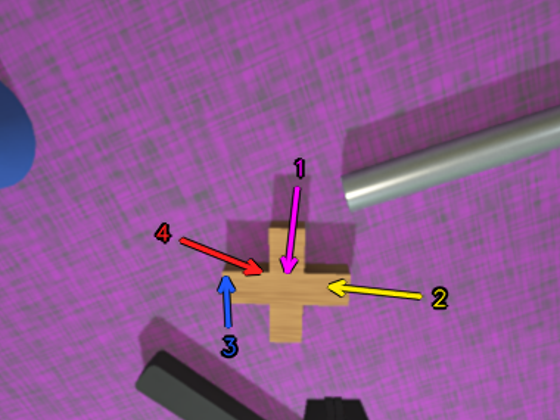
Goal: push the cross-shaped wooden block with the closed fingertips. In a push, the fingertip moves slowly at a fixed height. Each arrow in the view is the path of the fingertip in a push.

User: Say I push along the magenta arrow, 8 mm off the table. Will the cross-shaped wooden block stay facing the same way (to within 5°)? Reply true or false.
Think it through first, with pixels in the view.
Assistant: The push goes from (297, 188) to (287, 271).
In the view, it goes mostly down.
The center of mass is at (286, 283).
The push's line passes through the center of mass.
Pushing down, through the center of mass, slides it with almost no turn.
Answer: true
